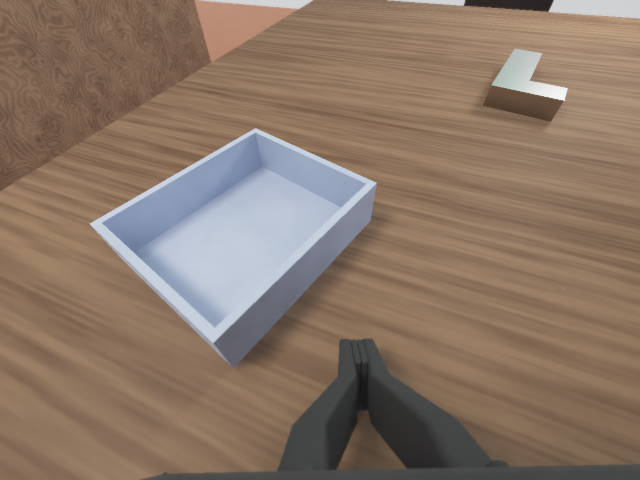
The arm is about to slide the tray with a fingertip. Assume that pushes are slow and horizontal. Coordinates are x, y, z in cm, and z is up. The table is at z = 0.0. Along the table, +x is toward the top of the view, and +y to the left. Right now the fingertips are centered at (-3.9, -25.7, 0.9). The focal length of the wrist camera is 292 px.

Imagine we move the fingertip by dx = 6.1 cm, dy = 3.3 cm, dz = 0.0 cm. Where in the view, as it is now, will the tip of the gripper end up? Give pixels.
(287, 245)

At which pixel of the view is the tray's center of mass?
(248, 228)

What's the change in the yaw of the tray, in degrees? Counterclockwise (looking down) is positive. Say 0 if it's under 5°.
9

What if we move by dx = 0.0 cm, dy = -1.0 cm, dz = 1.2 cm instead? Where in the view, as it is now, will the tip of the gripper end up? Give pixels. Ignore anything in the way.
(384, 351)

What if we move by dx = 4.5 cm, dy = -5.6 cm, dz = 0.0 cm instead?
(459, 269)
